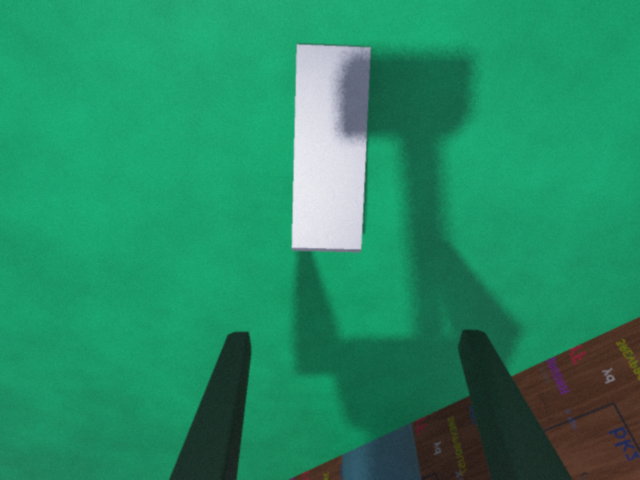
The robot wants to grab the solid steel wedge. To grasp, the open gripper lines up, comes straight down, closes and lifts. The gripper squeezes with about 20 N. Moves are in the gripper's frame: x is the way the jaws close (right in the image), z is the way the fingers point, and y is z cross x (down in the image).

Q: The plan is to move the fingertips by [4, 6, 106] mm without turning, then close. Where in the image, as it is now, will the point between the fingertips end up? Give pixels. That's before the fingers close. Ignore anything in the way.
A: [349, 172]

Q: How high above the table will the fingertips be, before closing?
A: 22 mm

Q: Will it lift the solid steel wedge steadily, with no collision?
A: Yes

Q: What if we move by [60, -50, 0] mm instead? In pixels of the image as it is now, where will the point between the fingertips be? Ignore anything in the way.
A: [624, 195]

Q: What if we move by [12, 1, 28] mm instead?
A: [386, 276]

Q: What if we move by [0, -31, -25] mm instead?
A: [368, 339]

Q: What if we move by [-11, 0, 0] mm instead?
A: [319, 340]
